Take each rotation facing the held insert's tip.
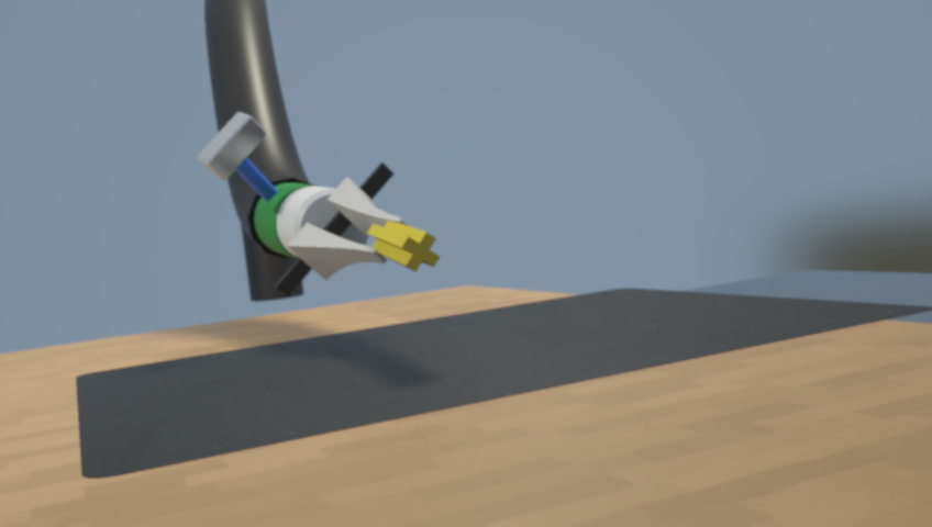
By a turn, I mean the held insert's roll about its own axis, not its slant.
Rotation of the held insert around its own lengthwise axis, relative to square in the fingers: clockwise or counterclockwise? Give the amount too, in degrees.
10 deg counterclockwise
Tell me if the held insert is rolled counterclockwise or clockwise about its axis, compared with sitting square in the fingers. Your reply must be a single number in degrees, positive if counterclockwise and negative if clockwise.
10
